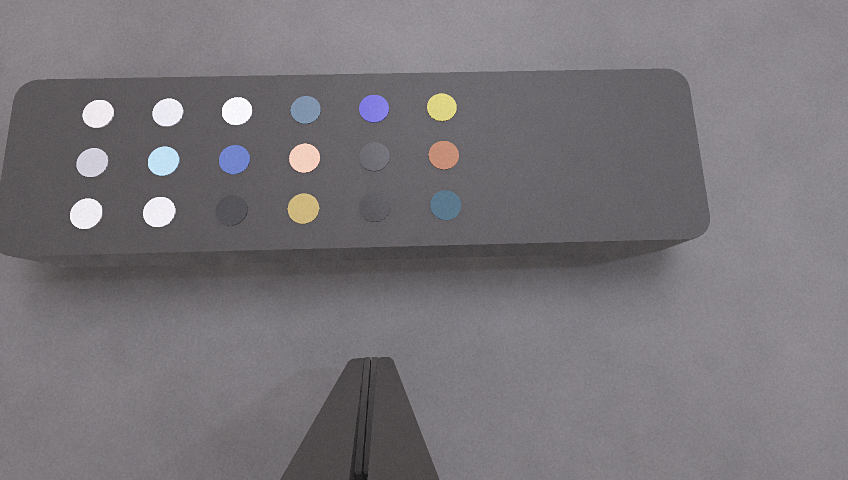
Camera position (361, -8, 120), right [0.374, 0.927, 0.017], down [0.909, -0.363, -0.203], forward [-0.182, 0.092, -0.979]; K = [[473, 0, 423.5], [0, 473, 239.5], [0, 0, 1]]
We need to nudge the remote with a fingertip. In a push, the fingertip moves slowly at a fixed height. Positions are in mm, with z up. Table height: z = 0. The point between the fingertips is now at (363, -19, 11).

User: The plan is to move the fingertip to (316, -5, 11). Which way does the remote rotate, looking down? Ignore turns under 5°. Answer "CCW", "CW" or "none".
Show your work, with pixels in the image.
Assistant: The push goes from (371, 364) to (359, 158).
In the image, it goes mostly up.
The center of mass is at (361, 170). Projected to the push's height, it's at (360, 166).
The push's line passes through the center of mass.
Pushing up, through the center of mass, slides it with almost no turn.
Answer: none
